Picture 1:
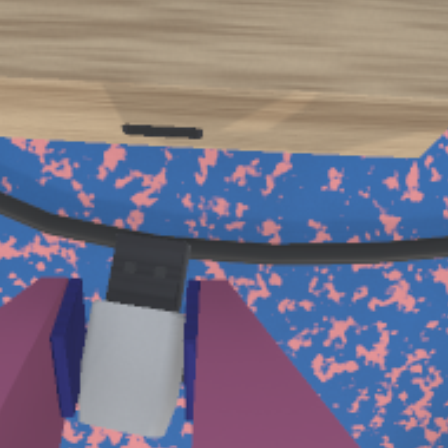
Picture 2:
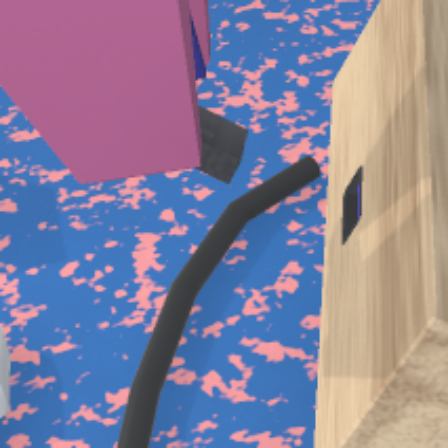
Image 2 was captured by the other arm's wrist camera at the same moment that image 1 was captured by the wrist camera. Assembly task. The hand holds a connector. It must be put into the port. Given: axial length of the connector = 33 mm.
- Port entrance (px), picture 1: (162, 131)
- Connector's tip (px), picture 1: (154, 238)
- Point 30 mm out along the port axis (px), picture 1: (150, 304)
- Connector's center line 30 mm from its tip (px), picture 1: (124, 414)
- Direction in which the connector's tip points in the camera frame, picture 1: [0.15, -0.93, 0.32]
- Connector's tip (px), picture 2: (238, 156)
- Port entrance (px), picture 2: (352, 204)
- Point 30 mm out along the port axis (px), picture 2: (168, 127)
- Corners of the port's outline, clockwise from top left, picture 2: (359, 169), (358, 218), (344, 240), (345, 191)
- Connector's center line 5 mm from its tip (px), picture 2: (208, 141)
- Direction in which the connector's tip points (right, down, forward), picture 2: [0.88, 0.42, 0.24]
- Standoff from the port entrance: 1.89 cm
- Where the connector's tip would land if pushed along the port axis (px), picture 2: (352, 204)
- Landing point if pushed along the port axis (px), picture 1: (162, 131)
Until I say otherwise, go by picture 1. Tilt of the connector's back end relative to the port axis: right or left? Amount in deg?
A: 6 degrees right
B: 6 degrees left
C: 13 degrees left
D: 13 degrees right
B
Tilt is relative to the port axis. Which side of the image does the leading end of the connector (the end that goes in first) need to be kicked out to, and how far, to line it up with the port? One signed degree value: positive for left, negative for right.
6°
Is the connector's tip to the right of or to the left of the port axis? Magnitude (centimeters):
0.00 cm
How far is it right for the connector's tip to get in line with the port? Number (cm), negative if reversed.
0.00
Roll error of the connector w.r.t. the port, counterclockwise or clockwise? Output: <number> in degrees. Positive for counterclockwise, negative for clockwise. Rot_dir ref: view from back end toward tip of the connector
11
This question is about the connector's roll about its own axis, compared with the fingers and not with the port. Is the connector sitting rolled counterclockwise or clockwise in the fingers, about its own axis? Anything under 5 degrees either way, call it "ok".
Counterclockwise
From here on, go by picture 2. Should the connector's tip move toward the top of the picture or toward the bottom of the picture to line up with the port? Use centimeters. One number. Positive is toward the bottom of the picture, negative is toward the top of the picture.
0.00
